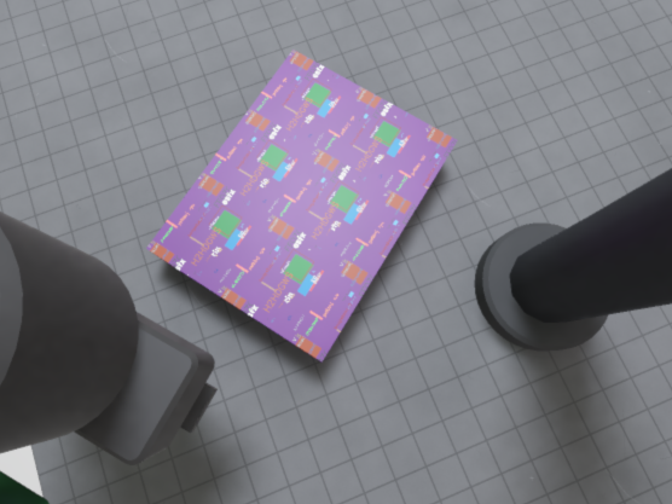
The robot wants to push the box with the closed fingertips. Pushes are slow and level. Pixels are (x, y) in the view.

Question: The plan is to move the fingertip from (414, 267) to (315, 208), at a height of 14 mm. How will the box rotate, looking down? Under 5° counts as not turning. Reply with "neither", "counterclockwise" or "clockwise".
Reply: neither
